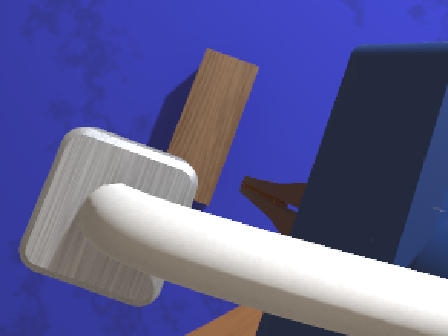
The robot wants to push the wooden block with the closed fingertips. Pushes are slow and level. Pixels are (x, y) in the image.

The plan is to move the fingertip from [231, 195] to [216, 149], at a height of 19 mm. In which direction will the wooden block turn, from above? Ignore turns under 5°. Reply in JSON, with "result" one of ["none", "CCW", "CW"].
{"result": "CW"}
